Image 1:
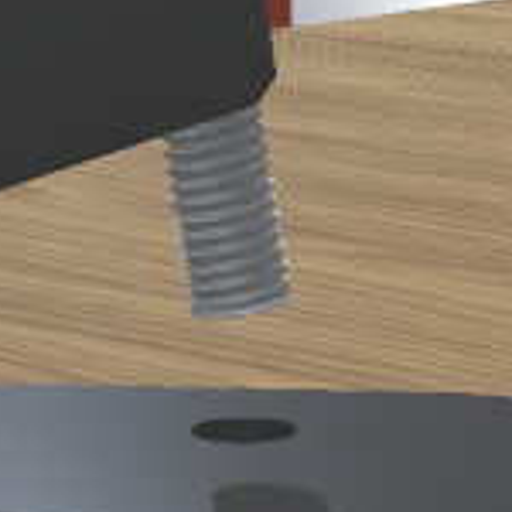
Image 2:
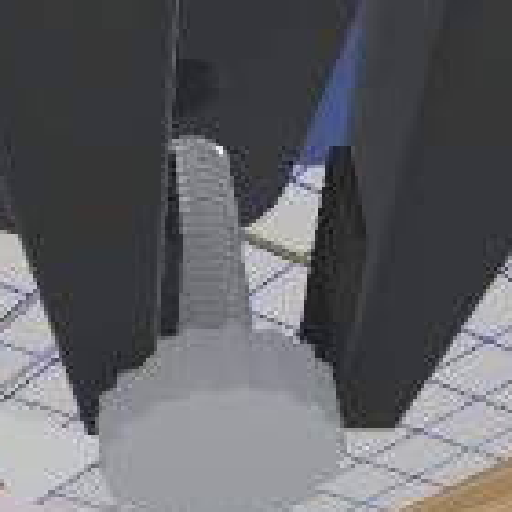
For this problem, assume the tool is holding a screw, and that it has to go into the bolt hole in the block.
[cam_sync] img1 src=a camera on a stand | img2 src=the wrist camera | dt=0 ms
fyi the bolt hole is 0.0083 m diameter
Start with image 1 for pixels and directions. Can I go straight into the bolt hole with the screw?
No. Swing the screw's back end 9° right, pivoting on its leading end. Then slide it straight in.

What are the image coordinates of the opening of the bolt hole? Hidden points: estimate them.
(243, 430)

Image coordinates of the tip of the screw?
(241, 307)

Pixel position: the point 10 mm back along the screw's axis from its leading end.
(219, 175)

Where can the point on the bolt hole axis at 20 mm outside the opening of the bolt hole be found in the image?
(242, 166)

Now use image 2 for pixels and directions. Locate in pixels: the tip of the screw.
(186, 166)

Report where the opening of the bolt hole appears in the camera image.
(180, 88)

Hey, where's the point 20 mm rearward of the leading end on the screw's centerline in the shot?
(206, 332)

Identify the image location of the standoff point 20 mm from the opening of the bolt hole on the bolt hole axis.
(195, 263)

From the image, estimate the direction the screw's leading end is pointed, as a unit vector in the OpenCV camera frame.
[-0.04, -0.81, 0.59]

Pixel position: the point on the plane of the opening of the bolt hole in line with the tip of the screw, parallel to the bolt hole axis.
(179, 87)

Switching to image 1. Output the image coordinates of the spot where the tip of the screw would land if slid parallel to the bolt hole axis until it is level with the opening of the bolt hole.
(242, 430)
